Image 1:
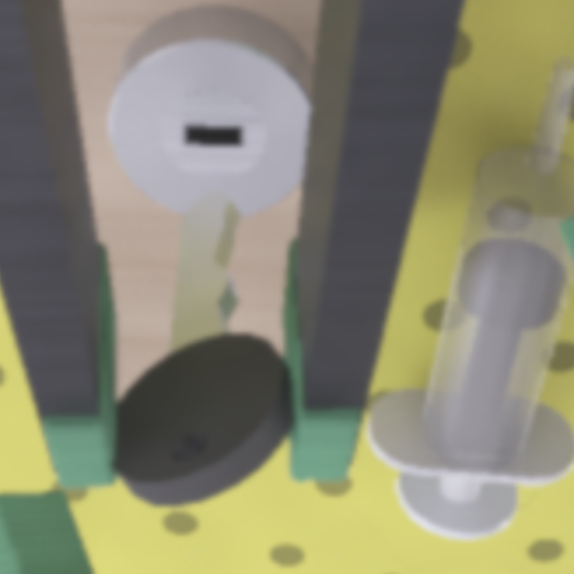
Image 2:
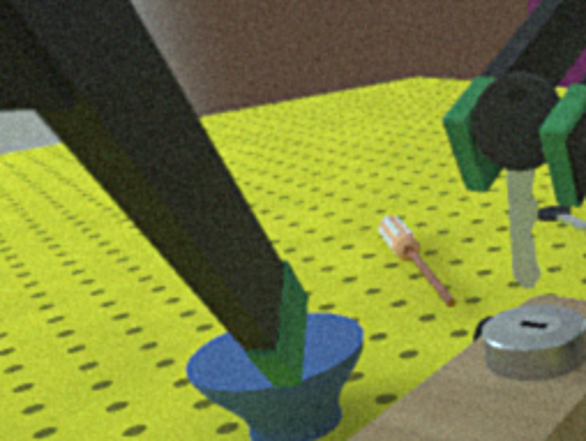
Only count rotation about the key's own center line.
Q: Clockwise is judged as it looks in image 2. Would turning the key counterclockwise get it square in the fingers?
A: no
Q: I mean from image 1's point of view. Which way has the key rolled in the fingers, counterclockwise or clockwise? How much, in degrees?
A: counterclockwise, 27 degrees
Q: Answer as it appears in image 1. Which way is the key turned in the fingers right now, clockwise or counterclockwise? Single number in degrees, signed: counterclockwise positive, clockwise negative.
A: 27
